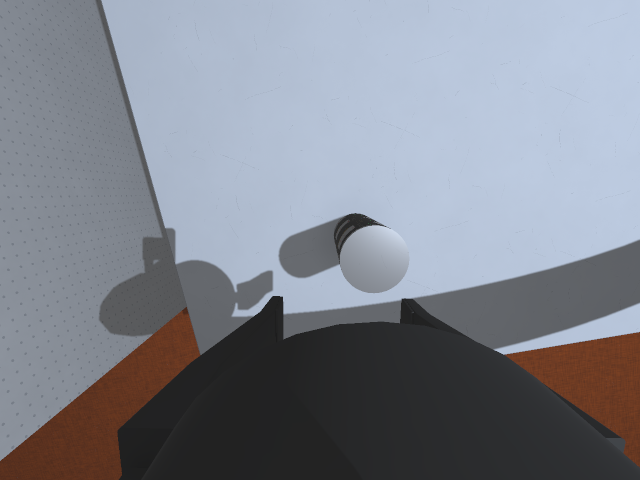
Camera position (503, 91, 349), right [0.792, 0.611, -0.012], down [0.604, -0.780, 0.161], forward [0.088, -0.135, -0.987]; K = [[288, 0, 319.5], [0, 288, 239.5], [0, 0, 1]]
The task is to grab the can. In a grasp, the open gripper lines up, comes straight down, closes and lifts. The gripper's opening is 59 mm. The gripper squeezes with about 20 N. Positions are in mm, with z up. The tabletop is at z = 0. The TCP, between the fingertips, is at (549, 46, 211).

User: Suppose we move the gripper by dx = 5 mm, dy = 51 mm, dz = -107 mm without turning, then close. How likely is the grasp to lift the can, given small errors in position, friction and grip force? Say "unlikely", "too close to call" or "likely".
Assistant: unlikely

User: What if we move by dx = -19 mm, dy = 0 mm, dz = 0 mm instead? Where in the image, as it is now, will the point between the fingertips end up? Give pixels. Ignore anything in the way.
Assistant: (312, 297)

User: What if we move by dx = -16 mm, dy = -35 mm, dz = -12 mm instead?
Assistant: (278, 339)
